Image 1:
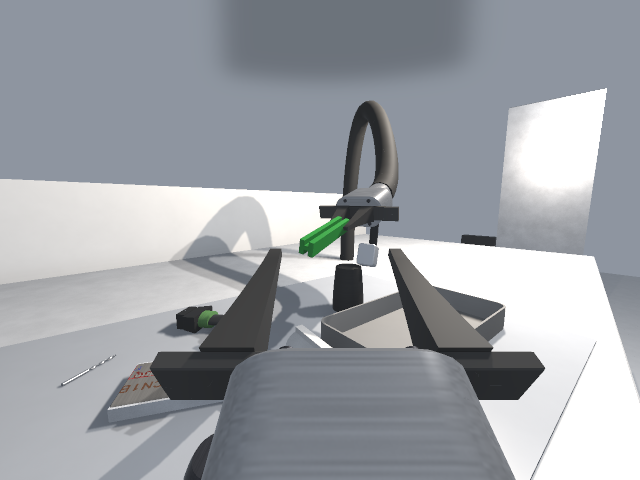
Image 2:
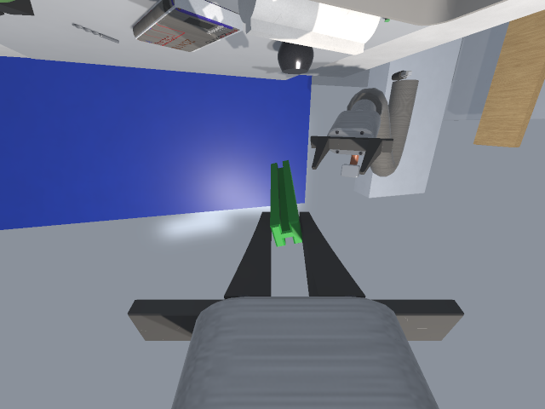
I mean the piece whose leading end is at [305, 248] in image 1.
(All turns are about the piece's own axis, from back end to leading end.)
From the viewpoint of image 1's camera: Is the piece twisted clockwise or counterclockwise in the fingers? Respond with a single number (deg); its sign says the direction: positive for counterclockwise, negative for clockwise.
-13.6

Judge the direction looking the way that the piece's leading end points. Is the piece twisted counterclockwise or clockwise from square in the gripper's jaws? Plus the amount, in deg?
13.6 deg counterclockwise

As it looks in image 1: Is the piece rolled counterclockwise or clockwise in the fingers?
Clockwise

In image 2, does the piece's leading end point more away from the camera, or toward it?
Away

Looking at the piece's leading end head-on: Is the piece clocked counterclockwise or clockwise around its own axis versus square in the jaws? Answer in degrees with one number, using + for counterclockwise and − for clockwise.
-13.6
